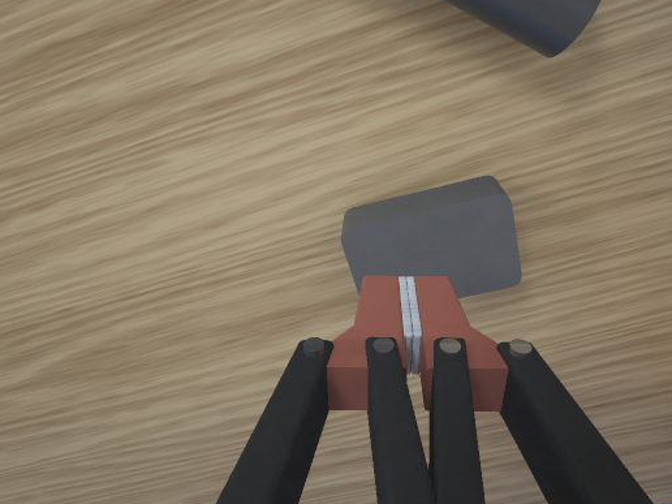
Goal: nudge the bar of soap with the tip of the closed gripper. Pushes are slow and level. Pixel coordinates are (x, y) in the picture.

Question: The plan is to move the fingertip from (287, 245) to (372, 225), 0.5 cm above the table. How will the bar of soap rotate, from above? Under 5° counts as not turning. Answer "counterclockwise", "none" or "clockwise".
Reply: clockwise
